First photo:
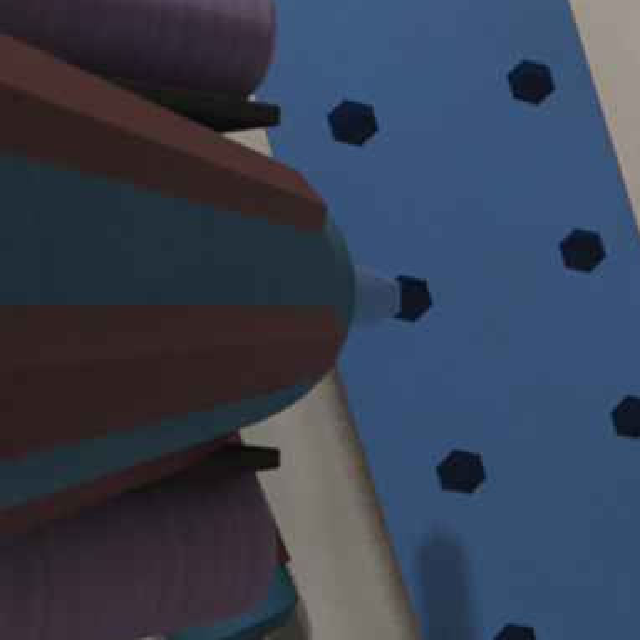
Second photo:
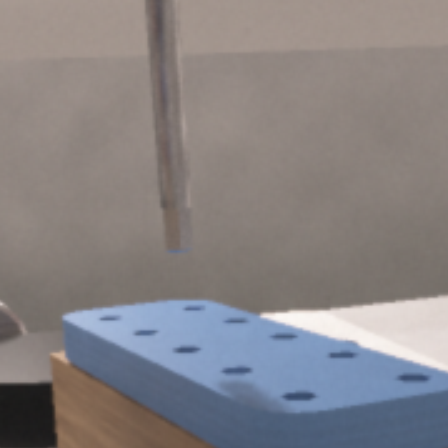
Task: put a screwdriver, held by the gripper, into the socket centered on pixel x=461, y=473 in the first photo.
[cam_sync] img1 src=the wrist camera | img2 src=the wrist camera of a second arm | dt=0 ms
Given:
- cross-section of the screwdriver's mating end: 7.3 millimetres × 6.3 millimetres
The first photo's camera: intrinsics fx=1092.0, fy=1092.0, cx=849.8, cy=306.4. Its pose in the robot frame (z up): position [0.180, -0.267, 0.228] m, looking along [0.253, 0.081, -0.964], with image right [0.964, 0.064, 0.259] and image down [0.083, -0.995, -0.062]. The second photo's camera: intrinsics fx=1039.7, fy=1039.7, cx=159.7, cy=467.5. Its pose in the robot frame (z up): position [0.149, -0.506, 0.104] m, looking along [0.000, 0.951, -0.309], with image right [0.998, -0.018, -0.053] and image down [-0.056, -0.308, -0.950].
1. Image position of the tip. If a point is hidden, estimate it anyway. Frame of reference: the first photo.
(374, 298)
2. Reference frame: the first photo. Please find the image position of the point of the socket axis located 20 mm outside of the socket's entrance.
(448, 485)
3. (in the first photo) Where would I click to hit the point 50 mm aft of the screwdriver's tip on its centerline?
(258, 293)
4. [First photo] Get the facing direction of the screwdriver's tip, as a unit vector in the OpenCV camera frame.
[-0.23, 0.00, 0.97]
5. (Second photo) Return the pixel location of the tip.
(179, 250)
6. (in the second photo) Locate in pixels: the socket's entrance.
(237, 370)
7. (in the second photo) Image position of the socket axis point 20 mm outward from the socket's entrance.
(234, 279)
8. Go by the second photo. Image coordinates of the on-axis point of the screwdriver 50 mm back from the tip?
(162, 19)
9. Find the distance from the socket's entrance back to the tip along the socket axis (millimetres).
24 mm
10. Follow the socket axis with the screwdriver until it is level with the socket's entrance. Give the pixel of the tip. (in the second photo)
(184, 351)
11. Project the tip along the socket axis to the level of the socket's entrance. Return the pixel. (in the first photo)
(400, 309)
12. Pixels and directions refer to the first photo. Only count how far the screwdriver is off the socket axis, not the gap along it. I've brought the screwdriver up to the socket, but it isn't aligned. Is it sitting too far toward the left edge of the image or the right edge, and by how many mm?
The left edge, 9 mm
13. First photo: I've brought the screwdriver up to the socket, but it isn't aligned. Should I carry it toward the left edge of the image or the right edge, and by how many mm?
The right edge, 9 mm
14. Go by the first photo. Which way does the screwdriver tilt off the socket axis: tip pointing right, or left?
right
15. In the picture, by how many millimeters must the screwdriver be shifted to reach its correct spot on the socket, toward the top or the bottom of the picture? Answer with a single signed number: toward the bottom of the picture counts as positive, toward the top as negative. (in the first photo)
+25 mm
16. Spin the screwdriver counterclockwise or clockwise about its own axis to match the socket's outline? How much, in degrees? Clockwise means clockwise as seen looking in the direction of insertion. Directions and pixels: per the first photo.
counterclockwise, 16.5 degrees
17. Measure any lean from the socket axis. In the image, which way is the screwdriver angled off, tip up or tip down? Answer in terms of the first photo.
Tip up
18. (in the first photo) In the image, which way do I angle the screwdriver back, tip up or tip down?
Tip down
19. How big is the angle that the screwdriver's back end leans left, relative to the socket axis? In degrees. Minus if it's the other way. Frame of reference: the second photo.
1.3
